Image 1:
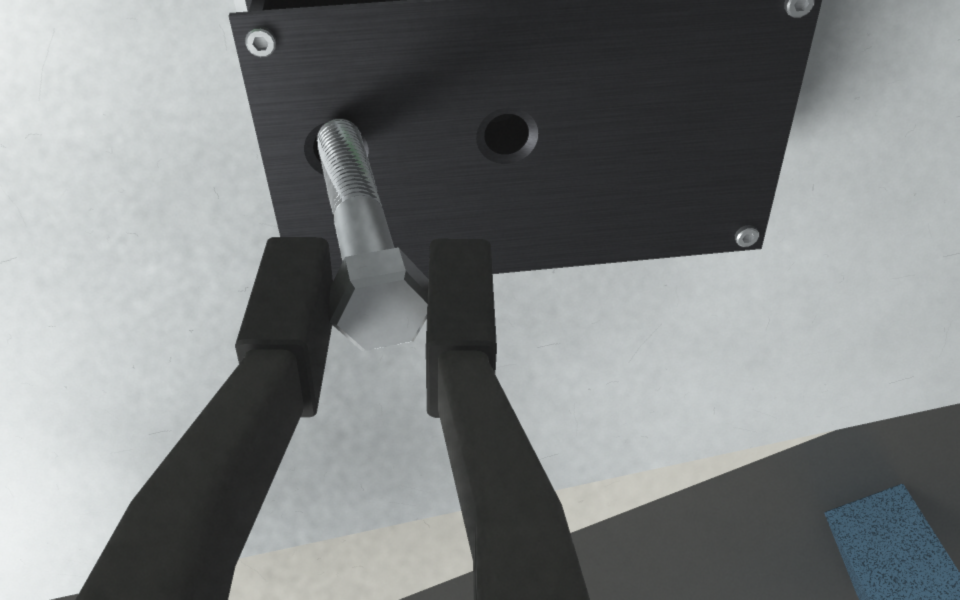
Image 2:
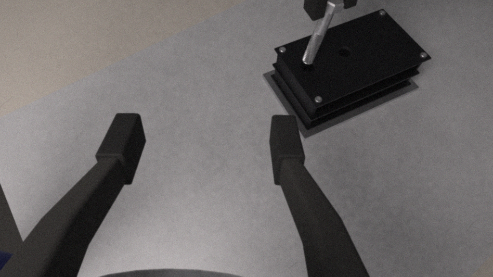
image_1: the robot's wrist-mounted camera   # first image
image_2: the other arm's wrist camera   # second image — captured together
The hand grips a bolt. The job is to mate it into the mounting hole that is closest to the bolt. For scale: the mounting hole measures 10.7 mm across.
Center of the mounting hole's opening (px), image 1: (336, 150)
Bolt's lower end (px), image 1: (338, 138)
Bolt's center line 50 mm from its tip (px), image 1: (372, 268)
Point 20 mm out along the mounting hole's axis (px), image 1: (333, 197)
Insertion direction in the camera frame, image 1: [-0.11, -0.64, 0.76]
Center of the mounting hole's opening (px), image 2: (308, 66)
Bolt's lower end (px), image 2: (307, 60)
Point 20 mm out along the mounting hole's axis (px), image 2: (312, 50)
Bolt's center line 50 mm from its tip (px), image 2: (327, 13)
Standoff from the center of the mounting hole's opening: 2.6 mm
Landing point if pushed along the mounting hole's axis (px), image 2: (306, 62)
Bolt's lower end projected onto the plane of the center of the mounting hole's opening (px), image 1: (339, 132)
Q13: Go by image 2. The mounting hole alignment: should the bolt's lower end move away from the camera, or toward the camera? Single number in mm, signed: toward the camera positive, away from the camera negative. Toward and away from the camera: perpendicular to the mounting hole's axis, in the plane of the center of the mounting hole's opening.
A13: 4.1
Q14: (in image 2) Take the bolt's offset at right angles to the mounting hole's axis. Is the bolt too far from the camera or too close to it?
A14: Too far from the camera, by 4.1 mm.
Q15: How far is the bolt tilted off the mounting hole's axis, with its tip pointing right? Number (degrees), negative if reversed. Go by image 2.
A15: -6
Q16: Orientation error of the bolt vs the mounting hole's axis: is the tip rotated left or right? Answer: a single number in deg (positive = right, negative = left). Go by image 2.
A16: -6
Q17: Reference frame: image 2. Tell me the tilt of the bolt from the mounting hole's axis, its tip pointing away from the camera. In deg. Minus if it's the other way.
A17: -6
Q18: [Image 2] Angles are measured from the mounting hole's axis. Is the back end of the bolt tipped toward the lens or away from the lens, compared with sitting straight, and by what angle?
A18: Away from the lens, 6°
